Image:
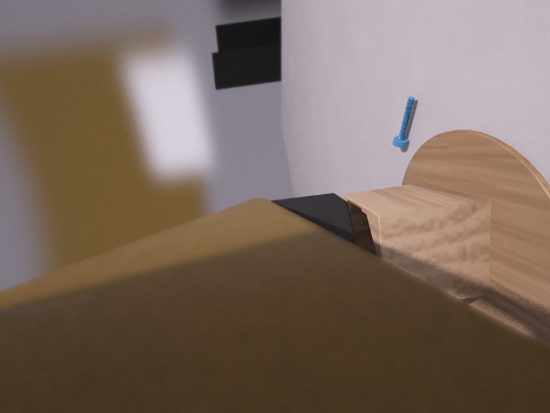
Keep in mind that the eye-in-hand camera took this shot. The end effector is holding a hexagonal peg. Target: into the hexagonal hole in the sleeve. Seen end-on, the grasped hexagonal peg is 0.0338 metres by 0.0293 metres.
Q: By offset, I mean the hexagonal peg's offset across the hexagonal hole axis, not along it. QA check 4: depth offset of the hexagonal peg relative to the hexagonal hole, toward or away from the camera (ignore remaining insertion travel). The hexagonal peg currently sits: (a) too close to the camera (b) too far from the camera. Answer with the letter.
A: a
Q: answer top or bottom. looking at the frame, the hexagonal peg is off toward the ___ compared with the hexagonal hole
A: top
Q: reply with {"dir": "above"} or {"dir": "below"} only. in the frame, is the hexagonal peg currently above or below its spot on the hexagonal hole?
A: {"dir": "above"}
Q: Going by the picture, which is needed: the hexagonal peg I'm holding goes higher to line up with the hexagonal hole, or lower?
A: lower
